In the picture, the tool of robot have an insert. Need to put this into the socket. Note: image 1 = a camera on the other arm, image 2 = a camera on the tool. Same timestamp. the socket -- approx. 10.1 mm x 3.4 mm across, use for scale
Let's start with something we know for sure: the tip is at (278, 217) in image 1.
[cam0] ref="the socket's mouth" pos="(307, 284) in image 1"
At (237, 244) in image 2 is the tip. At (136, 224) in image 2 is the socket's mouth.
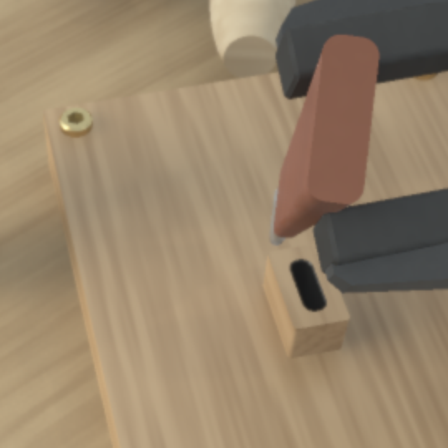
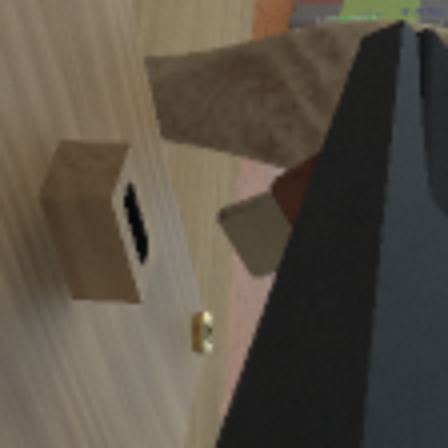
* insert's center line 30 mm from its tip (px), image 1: (325, 146)
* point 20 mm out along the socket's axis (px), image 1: (326, 194)
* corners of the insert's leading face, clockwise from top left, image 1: (274, 189), (288, 191), (281, 245), (268, 243)
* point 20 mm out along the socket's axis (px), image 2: (326, 229)
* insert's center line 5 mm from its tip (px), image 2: (275, 230)
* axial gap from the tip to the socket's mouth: 9.1 mm
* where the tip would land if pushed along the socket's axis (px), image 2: (156, 241)
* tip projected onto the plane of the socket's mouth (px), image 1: (272, 257)
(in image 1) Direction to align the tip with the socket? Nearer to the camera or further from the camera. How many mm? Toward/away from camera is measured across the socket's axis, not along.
nearer, 4.5 mm
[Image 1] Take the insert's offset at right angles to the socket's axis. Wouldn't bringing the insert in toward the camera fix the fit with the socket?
Yes
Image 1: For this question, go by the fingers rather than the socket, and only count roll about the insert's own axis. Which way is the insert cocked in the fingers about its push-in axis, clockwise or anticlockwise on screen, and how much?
clockwise, 19°
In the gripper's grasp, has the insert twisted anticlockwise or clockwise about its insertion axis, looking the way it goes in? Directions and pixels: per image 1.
Clockwise
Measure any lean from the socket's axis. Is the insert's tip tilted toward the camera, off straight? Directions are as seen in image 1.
No.
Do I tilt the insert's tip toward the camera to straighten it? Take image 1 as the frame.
Yes.
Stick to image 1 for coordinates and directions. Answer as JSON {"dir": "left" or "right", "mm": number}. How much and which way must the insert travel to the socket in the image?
{"dir": "right", "mm": 6.2}
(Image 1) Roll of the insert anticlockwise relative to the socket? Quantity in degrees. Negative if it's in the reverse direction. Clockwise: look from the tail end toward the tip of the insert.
-19
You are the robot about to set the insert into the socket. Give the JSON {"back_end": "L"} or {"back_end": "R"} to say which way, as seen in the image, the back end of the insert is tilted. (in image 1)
{"back_end": "R"}
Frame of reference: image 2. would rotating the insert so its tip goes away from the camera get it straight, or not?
no
